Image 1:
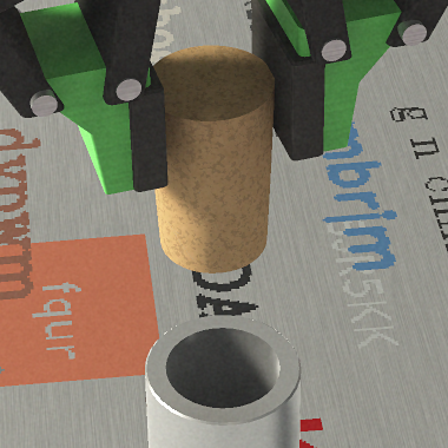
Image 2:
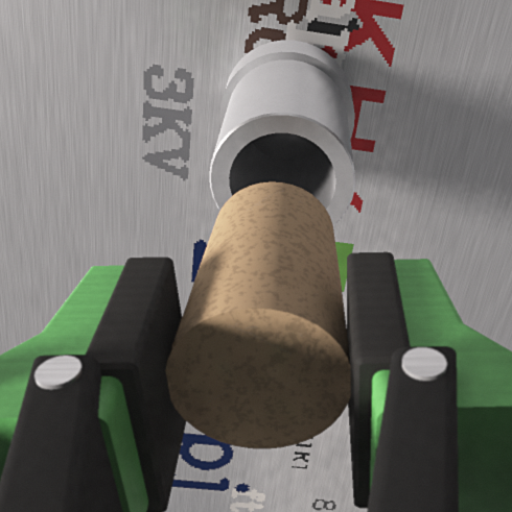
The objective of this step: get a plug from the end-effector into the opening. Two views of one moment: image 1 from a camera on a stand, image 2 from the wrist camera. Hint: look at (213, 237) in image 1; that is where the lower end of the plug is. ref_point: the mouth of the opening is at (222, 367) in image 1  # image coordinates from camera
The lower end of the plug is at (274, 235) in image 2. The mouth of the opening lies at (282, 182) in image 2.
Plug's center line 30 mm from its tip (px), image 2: (263, 344)

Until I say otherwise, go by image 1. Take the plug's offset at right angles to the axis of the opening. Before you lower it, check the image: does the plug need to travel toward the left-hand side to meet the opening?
No

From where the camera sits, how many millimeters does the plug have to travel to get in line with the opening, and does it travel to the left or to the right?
1.5 mm, to the right
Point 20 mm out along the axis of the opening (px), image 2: (279, 228)
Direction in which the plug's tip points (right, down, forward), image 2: [-0.02, -0.51, 0.86]
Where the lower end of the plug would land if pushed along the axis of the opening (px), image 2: (280, 162)
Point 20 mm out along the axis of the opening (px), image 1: (221, 294)

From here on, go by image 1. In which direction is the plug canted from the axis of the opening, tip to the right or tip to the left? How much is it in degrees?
Right, 0.4°
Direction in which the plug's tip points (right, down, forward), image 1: [0.07, 0.80, 0.60]

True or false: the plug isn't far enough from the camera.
False
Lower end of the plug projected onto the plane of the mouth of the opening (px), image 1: (215, 351)
